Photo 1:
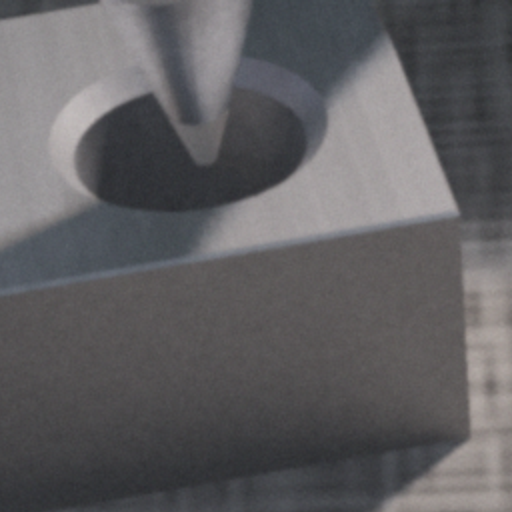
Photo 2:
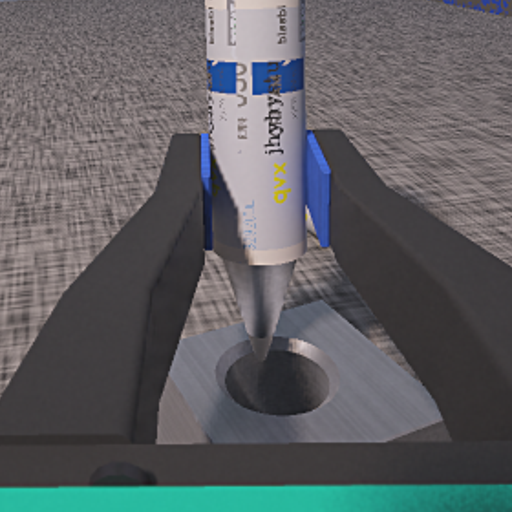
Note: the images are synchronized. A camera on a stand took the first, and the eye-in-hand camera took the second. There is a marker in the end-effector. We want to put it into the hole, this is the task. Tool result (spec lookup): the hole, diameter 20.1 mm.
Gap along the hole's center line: 0.2 mm
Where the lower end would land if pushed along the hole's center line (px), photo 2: [261, 359]
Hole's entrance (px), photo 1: [188, 130]
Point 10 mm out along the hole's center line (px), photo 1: [177, 30]
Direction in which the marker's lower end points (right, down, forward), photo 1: [0.16, 0.69, 0.70]
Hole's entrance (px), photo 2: [276, 372]
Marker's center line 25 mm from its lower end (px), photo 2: [258, 238]
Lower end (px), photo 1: [205, 158]
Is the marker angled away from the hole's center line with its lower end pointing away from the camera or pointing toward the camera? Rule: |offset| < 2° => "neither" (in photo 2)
Toward
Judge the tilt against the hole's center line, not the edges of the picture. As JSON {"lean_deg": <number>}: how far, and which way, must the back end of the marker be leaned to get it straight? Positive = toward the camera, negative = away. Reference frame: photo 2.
{"lean_deg": 5.9}
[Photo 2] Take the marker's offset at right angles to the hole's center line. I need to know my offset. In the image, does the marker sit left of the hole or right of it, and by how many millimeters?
Left of it, 3.0 mm
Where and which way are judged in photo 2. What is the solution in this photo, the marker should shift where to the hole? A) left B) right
B
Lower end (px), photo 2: [261, 358]
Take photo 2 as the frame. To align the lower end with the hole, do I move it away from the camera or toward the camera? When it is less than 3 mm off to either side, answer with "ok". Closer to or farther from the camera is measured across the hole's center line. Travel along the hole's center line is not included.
Toward
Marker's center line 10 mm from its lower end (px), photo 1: [191, 64]
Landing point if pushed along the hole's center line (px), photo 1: [205, 160]
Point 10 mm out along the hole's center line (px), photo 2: [276, 327]
